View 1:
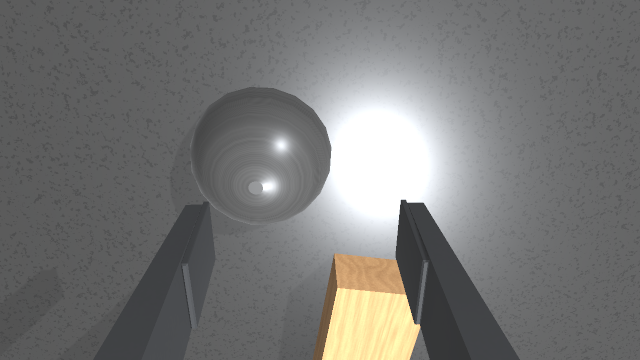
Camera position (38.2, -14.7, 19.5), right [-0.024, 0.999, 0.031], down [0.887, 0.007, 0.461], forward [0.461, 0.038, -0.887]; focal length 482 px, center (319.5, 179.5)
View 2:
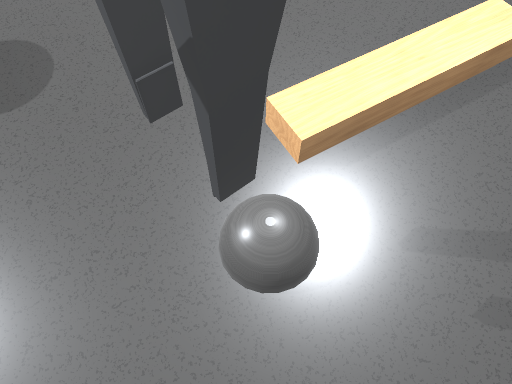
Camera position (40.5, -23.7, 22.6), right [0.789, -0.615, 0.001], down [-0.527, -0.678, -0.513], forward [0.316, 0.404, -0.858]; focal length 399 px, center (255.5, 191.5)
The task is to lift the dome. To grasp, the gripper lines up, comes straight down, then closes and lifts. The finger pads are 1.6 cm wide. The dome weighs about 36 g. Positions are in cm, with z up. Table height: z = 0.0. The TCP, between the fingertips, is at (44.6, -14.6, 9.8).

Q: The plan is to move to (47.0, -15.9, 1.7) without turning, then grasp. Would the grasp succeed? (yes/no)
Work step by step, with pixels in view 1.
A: Open fingertips: (218, 169) and (326, 168)
Their height above the table: 1.7 cm
Way in: a finger hits the dome at (214, 185).
Answer: no

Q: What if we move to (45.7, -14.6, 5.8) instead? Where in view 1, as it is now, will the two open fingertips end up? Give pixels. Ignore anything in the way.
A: (236, 191) and (372, 190)

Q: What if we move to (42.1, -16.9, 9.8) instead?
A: (94, 130) and (303, 129)
